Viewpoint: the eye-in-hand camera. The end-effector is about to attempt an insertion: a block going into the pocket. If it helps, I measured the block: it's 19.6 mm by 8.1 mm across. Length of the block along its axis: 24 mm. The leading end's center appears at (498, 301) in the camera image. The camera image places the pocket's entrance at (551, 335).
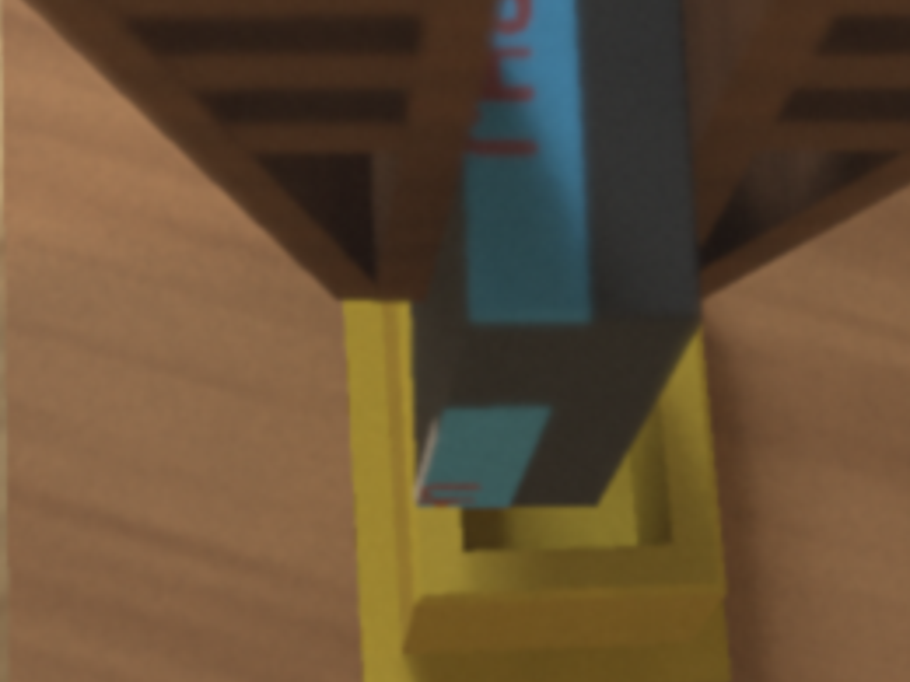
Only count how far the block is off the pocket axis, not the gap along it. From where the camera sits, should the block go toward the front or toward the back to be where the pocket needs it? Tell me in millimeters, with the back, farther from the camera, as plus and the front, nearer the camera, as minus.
+2.0 mm
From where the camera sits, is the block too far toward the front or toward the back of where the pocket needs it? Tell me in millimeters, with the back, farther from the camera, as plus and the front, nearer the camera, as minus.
-2.0 mm
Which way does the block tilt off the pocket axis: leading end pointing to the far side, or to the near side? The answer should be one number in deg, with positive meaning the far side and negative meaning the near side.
0
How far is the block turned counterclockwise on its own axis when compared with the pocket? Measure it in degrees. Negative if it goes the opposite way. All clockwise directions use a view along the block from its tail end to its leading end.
-2
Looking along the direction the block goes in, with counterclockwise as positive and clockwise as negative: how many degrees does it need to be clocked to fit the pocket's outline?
2°
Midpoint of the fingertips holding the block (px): (518, 233)
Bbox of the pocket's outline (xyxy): [435, 130, 673, 552]
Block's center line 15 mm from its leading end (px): (542, 162)
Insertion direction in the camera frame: [0.00, 0.27, 0.96]
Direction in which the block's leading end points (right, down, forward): [-0.01, 0.25, 0.97]
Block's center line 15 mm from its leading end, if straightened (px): (536, 157)
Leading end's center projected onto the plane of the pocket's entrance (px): (483, 355)
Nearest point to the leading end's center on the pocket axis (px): (570, 280)
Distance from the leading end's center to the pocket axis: 3.5 mm
